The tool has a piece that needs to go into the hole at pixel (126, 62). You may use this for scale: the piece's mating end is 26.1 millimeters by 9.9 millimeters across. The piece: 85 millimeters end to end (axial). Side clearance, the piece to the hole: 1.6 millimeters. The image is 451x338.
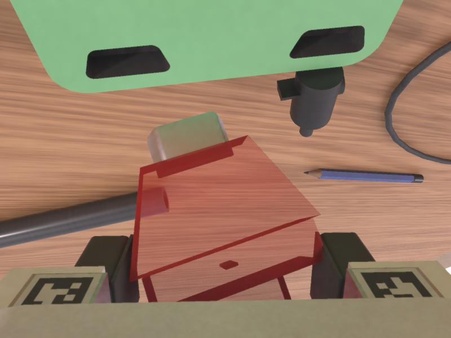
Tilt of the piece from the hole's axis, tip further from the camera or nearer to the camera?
nearer

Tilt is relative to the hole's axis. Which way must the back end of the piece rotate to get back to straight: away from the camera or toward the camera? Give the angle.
Toward the camera, 19°

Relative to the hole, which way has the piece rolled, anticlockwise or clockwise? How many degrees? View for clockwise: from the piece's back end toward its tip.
0 deg

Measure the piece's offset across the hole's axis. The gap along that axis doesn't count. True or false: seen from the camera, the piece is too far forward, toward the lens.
False

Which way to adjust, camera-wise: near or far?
Near.
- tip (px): (184, 123)
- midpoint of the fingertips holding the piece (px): (225, 265)
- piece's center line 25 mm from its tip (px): (208, 196)
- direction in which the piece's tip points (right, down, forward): [-0.32, -0.94, 0.14]
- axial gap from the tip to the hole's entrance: 26.3 mm
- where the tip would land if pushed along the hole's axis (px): (174, 64)
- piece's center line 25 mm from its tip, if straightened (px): (194, 192)
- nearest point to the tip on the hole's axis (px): (131, 123)
